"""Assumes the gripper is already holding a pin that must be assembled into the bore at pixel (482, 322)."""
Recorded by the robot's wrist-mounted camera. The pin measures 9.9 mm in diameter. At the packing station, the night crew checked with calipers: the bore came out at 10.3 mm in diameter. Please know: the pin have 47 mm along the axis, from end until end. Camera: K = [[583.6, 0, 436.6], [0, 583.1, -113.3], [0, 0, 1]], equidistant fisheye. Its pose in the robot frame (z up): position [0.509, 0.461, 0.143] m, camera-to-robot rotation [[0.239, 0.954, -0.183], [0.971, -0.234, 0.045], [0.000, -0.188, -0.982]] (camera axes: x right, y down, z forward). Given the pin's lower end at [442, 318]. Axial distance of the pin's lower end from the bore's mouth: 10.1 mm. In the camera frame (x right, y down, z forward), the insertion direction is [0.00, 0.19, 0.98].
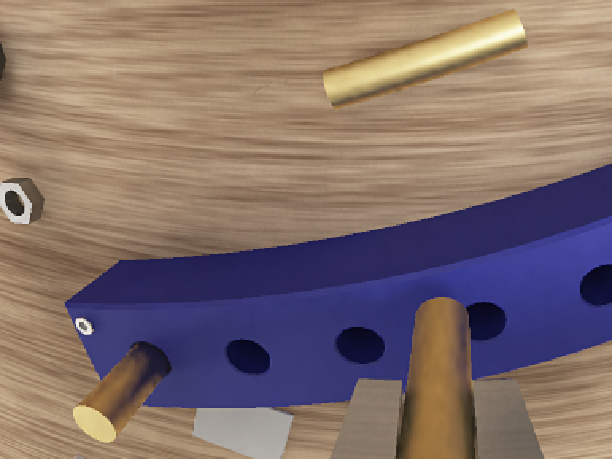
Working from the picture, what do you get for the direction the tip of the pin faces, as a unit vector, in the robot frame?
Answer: [0.01, 0.02, -1.00]
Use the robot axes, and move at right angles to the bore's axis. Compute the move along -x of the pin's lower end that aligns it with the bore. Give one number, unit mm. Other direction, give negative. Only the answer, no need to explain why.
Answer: -9
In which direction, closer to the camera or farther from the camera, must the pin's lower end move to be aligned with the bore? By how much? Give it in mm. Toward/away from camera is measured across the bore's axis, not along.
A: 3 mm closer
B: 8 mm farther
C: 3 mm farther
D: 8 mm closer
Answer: B
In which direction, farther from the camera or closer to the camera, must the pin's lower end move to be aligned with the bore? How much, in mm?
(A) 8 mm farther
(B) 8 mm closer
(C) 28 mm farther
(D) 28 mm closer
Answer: A
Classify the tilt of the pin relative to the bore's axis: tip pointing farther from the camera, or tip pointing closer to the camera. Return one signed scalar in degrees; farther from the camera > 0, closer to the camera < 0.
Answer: 0
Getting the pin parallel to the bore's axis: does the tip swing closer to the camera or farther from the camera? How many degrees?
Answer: 0°
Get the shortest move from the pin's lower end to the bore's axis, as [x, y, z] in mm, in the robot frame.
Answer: [9.3, 6.2, 0.0]
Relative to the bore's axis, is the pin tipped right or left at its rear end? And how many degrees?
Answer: 1° left
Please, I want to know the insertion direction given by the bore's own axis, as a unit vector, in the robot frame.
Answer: [0.00, 0.00, -1.00]
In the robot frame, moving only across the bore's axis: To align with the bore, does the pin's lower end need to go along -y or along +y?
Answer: +y
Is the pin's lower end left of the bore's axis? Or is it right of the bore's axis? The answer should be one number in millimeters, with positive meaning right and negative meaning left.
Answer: -8
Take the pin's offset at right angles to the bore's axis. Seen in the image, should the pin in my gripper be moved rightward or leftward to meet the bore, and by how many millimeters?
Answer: Rightward, 8 mm
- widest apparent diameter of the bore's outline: 50 px
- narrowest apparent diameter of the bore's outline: 38 px
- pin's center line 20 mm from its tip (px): [439, 377]
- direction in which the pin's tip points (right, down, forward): [0.03, 0.19, 0.98]
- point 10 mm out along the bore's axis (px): [485, 347]
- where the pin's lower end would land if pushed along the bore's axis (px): [441, 294]
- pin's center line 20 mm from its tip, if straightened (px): [443, 378]
